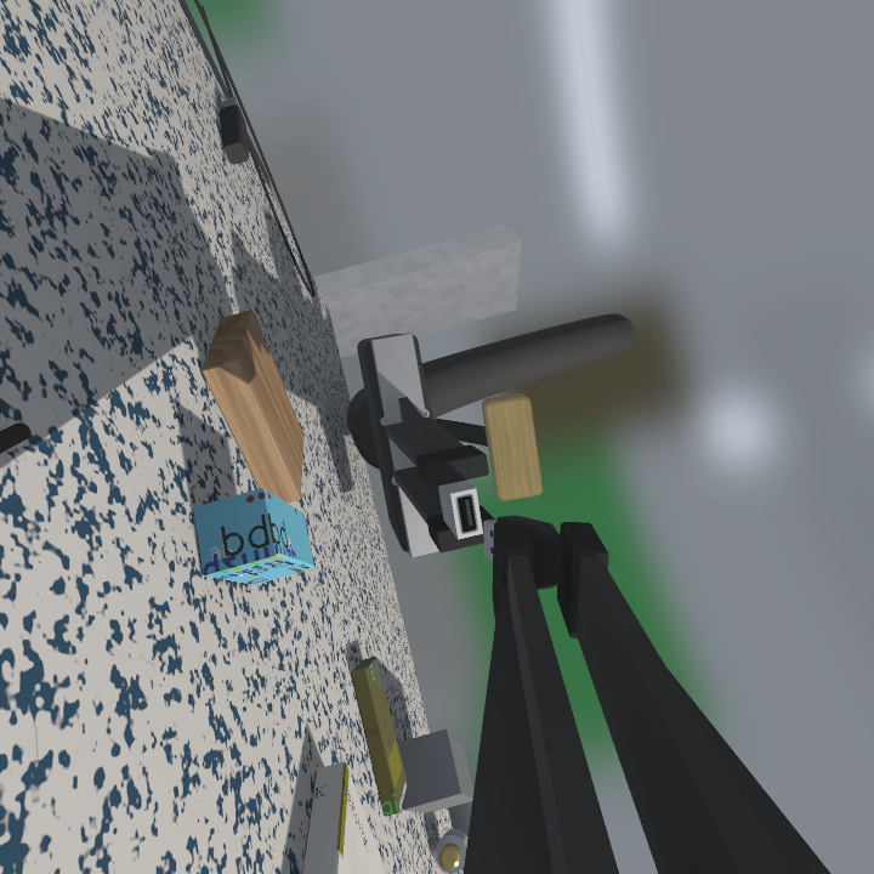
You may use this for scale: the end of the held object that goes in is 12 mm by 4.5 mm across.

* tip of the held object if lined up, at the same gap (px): [482, 531]
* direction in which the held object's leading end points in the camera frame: [-0.37, 0.00, 0.93]
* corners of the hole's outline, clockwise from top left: [457, 498], [471, 495], [476, 529], [462, 532]
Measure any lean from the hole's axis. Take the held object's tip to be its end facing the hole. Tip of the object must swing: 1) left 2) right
2
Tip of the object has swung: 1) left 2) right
1
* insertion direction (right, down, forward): [-0.20, -0.15, 0.97]
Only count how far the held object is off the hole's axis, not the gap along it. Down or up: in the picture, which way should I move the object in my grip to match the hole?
up
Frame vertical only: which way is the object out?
Toward the bottom
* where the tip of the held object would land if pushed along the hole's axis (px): [474, 521]
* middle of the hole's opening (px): [467, 513]
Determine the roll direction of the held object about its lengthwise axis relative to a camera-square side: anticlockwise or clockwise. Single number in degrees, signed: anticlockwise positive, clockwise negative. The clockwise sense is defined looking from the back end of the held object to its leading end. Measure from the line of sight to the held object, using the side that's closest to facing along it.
22
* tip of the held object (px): [490, 538]
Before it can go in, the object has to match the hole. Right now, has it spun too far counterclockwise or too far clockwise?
clockwise
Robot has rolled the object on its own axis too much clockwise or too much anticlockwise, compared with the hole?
clockwise
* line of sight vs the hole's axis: 21 deg
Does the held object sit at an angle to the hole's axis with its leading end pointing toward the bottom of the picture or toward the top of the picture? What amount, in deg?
down, 8 deg
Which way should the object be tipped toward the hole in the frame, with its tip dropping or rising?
rising
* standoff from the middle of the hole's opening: 19.8 mm
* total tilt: 13 deg
